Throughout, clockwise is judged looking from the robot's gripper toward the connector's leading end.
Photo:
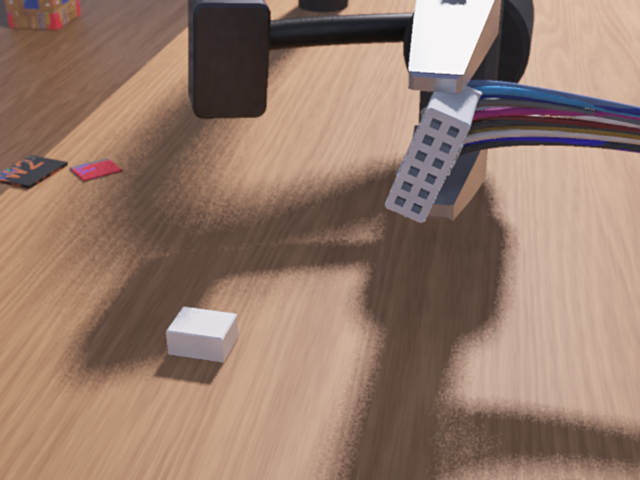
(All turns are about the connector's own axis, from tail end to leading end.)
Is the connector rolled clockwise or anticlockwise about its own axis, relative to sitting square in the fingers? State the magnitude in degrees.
anticlockwise, 20.2°

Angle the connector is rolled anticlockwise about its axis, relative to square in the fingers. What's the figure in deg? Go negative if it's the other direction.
20.2
